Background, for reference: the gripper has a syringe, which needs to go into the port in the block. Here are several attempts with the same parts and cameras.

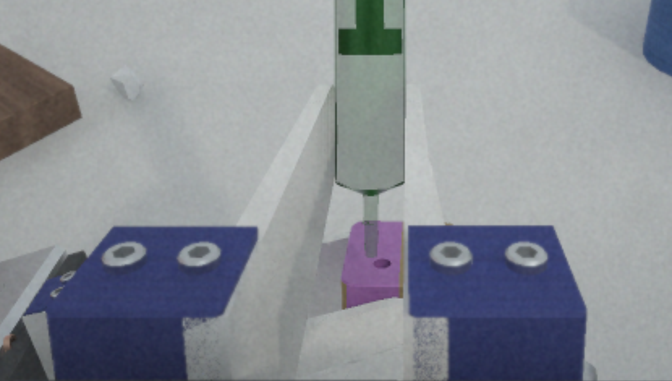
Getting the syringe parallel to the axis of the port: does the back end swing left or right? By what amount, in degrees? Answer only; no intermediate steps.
0 degrees

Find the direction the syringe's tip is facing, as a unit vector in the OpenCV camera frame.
[0.00, 1.00, 0.01]

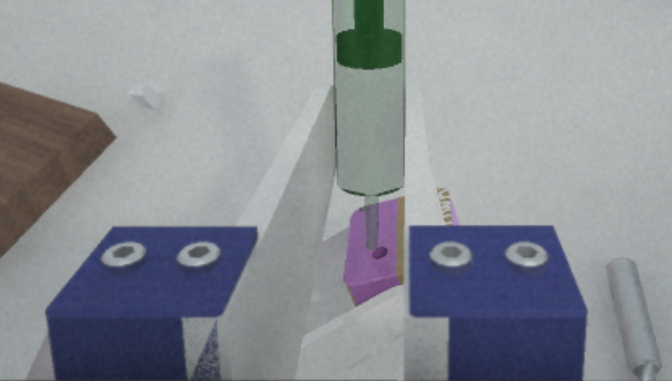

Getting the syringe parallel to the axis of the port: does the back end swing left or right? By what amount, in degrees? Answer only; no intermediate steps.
Left, 19 degrees

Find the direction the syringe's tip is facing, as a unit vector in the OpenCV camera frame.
[0.00, 0.97, 0.23]

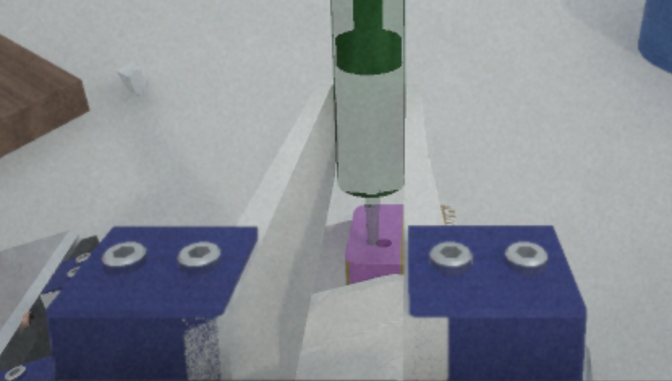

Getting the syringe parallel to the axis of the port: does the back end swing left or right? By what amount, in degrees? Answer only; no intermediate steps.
0 degrees

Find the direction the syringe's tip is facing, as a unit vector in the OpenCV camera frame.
[0.01, 0.95, 0.31]

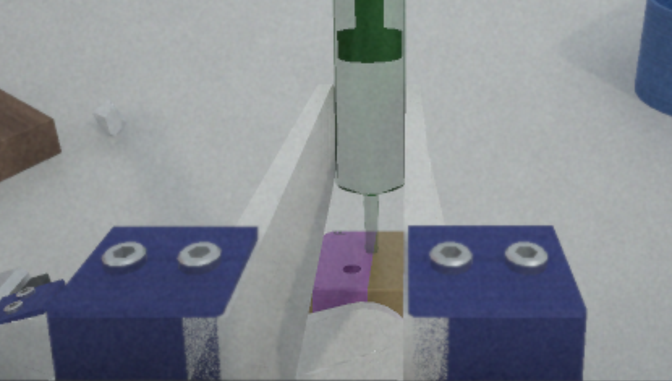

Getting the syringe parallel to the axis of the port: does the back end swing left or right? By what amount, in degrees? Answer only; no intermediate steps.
0 degrees

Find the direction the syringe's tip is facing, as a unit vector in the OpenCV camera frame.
[0.00, 0.99, 0.14]

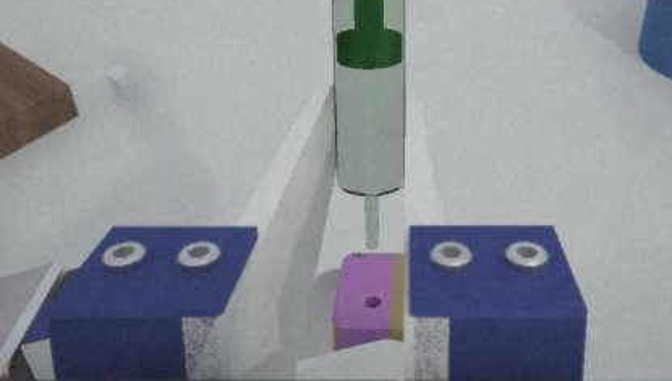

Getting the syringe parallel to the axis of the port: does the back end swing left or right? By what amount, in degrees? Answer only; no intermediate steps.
0 degrees

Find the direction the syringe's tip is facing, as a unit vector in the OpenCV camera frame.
[0.00, 0.97, 0.23]

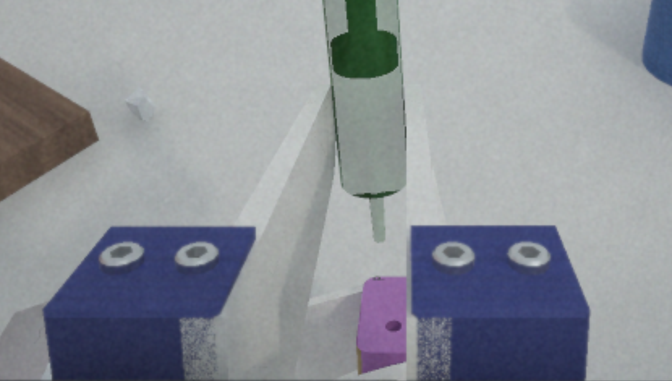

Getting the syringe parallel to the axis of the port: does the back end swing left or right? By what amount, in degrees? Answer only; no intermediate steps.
Right, 2 degrees

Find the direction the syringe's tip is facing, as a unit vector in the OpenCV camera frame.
[0.06, 0.94, 0.35]

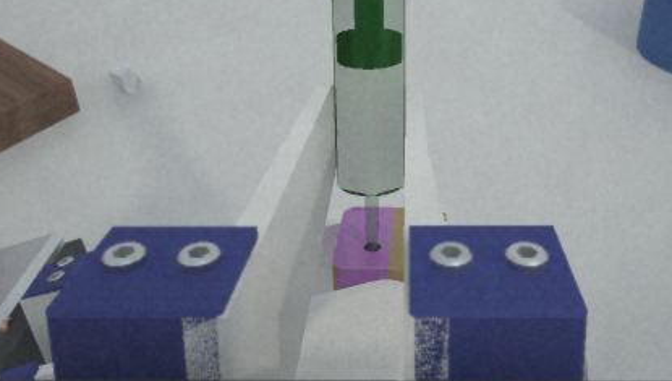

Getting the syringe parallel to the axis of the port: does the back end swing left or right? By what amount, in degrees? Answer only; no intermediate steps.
0 degrees

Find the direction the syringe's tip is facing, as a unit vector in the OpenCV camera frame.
[0.00, 0.97, 0.23]

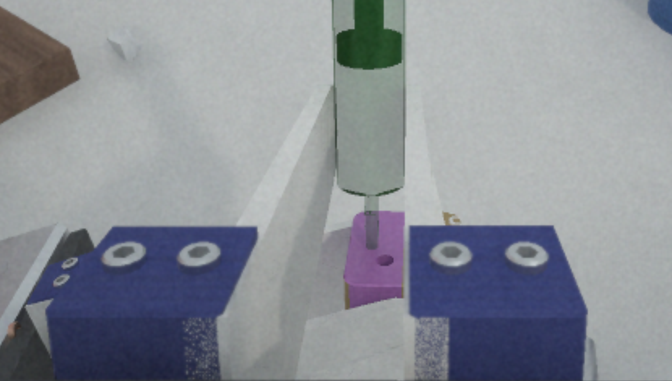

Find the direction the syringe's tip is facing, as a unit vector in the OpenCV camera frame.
[0.00, 0.97, 0.23]
